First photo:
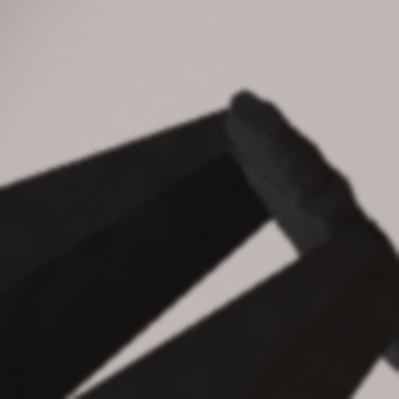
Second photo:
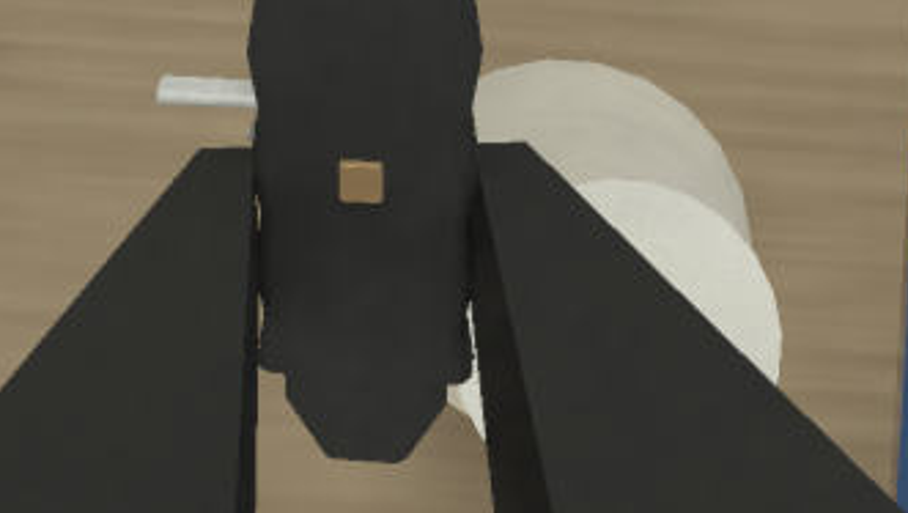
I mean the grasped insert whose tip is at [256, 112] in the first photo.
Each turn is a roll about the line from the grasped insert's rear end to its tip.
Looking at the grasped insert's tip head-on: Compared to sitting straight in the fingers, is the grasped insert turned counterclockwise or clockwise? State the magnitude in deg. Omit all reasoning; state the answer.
counterclockwise, 8.2°
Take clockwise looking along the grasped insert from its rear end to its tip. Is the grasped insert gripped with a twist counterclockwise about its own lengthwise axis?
no
